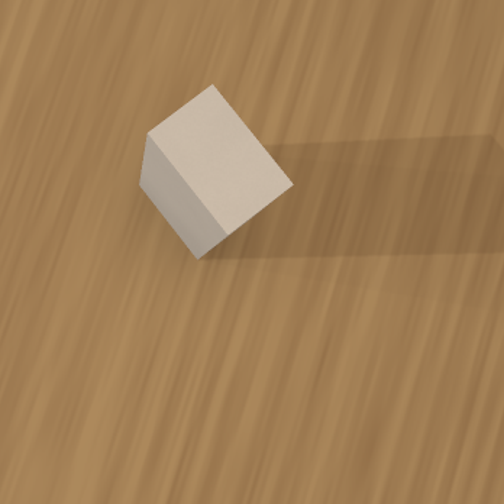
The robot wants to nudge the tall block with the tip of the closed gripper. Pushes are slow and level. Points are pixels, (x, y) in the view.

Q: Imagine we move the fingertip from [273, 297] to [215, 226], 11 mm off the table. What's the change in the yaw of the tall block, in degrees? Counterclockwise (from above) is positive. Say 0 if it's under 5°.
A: 0

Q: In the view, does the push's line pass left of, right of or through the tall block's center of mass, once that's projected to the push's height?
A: Through it

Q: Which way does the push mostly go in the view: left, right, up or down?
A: up
